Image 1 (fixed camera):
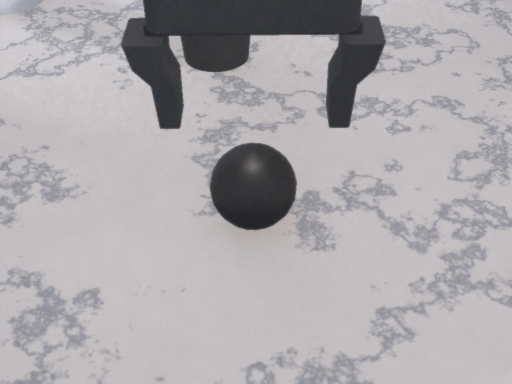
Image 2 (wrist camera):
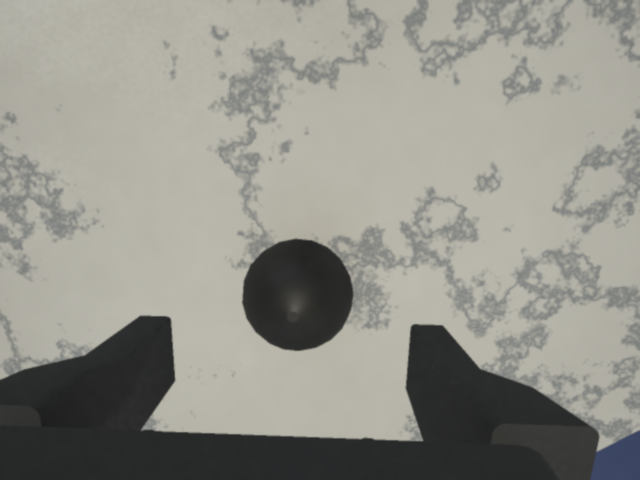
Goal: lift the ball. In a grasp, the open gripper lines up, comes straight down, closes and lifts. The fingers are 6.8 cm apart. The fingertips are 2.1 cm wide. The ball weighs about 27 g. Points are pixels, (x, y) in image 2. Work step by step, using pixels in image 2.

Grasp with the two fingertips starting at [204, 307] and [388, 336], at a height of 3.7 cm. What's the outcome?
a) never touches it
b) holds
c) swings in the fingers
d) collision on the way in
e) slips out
Way in: clear.
The fingers overlap it by 0.7 cm from their tips.
They meet a corner or a slope.
That's too steep for friction to hold.
Answer: e
